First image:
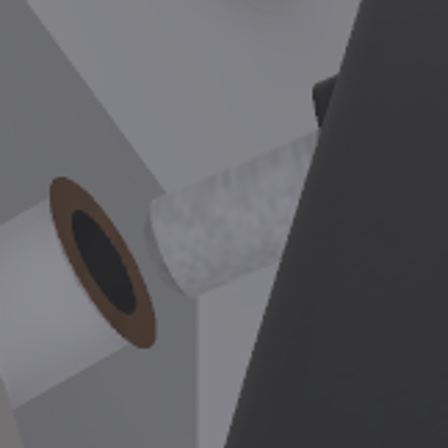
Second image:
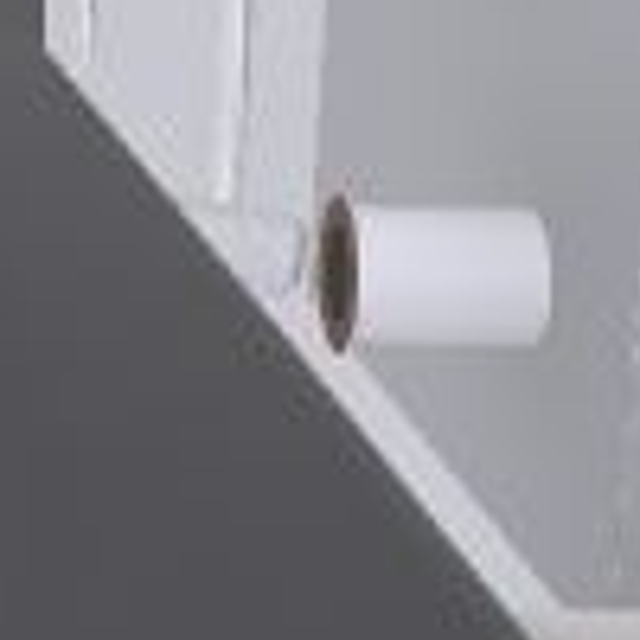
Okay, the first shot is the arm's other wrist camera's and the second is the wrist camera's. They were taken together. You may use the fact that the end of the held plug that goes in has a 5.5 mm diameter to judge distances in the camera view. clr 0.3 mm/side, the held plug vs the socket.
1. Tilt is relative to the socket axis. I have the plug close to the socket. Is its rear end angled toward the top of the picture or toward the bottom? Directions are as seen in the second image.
Top

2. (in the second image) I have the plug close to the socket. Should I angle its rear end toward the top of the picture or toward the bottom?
Bottom

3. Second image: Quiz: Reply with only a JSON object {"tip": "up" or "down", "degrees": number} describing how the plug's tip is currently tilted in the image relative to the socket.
{"tip": "down", "degrees": 6}

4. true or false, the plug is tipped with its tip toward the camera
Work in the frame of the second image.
false

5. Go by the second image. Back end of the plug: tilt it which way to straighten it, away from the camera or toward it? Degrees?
Away from the camera, 3°

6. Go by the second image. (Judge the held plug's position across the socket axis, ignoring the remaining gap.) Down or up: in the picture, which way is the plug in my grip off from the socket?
up

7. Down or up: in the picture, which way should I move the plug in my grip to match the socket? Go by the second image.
down
